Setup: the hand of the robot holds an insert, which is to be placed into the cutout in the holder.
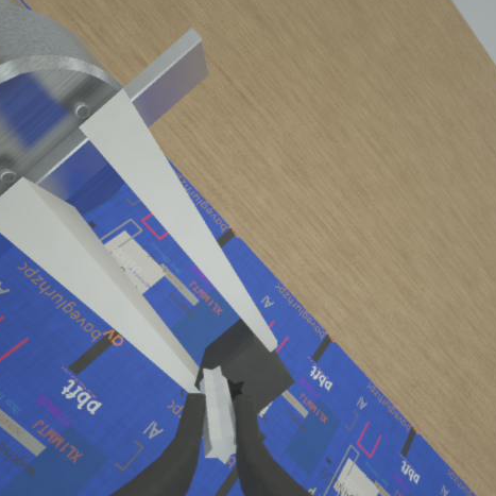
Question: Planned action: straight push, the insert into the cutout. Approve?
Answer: No. Swing the insert's rear end 8.0° left and 11.3° to the near side, pivoting on its tip. Turn it 18.7° clockwise, as seen from its rear end. Shift the insert 6 mm right and 6 mm to the far side. Then push it straight in.
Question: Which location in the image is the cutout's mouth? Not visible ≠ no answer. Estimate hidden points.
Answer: (232, 391)
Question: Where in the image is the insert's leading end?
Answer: (212, 376)
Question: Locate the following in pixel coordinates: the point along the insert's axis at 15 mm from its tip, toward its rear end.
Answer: (217, 408)
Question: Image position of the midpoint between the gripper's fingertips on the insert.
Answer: (220, 403)
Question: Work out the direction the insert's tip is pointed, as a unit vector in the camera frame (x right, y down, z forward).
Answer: [-0.20, -0.31, 0.93]
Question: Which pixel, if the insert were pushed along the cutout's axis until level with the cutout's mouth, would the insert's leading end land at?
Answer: (213, 373)
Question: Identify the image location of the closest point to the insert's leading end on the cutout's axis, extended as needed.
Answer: (232, 396)
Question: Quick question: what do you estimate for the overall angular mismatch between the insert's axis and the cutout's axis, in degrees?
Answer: 13.8
